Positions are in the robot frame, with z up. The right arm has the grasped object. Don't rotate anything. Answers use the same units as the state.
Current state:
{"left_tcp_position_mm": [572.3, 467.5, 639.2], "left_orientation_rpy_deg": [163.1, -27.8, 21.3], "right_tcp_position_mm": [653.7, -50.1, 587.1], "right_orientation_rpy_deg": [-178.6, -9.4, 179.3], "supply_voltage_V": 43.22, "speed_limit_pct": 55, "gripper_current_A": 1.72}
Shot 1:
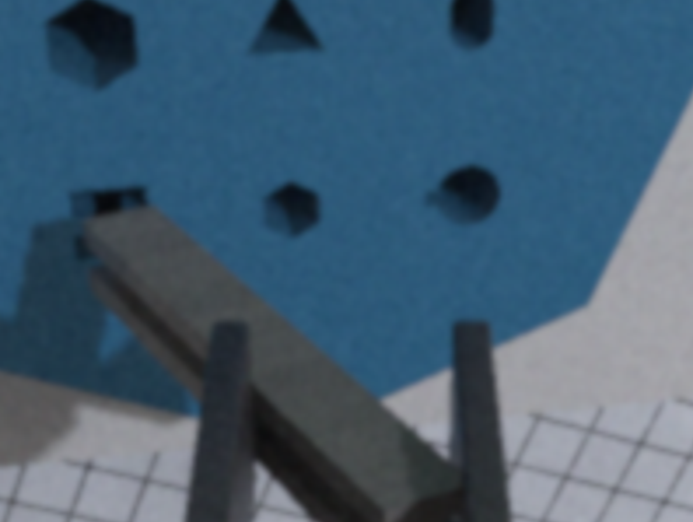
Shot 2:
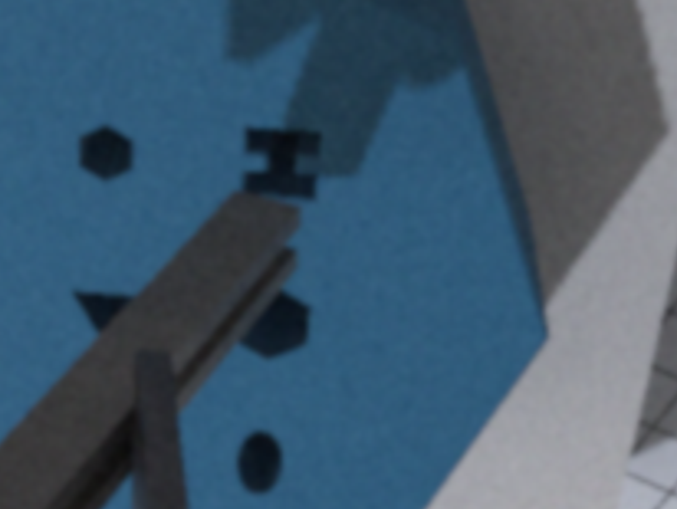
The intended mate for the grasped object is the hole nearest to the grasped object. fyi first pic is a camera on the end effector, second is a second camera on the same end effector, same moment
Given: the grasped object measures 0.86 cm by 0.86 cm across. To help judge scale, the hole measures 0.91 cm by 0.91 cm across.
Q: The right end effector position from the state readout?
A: [653.7, -50.1, 587.1]
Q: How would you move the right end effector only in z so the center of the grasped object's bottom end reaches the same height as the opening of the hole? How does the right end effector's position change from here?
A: [0.0, 0.0, -11.8]
